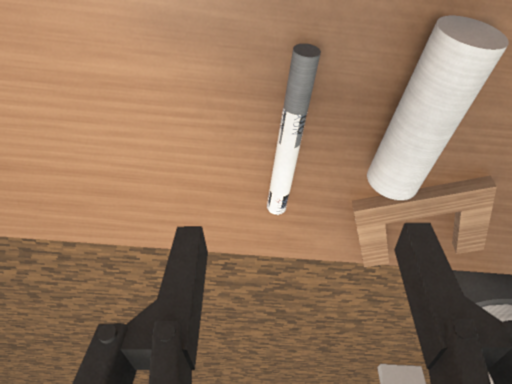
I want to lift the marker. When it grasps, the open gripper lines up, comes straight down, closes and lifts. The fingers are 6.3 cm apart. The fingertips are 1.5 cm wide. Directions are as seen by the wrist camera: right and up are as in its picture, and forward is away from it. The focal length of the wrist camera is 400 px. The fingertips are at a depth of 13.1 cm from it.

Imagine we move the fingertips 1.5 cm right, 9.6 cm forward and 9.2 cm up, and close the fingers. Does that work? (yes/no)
no

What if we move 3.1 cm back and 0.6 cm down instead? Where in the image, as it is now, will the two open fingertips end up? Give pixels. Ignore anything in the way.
[189, 277] and [443, 274]

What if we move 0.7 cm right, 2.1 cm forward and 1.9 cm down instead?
[231, 282] and [398, 280]

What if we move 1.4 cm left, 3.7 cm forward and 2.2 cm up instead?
[182, 177] and [332, 174]

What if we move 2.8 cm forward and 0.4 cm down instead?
[214, 242] and [373, 240]

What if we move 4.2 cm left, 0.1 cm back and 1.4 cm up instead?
[77, 197] and [270, 193]

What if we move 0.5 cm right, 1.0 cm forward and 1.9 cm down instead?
[222, 289] and [402, 287]

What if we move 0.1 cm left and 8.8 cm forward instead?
[223, 220] and [338, 218]

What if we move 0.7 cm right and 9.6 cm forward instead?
[239, 219] and [351, 218]
